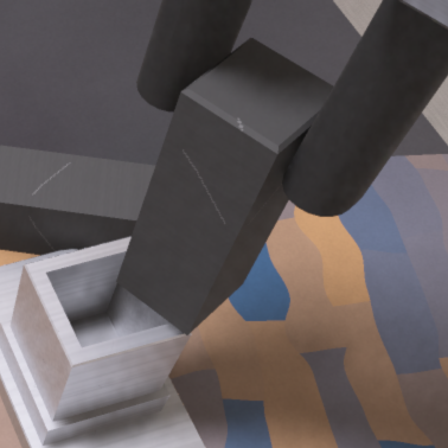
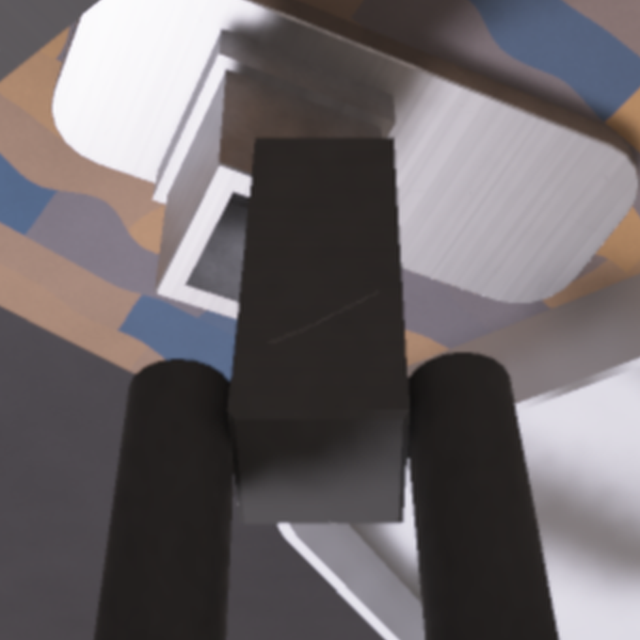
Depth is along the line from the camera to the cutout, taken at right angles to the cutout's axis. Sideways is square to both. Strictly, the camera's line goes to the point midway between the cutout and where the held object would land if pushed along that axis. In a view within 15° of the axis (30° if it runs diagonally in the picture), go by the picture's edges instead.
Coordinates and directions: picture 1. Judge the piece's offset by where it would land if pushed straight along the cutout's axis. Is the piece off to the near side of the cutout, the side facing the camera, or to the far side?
far

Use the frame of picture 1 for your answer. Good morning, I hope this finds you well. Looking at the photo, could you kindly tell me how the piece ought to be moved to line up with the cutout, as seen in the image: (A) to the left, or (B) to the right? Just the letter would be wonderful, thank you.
A

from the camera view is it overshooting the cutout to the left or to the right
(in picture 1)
to the right

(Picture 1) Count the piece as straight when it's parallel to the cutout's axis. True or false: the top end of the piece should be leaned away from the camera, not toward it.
False

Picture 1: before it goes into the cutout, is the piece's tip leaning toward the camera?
yes

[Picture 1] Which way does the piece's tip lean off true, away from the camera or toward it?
Toward

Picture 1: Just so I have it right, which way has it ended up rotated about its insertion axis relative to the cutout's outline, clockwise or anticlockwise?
Anticlockwise
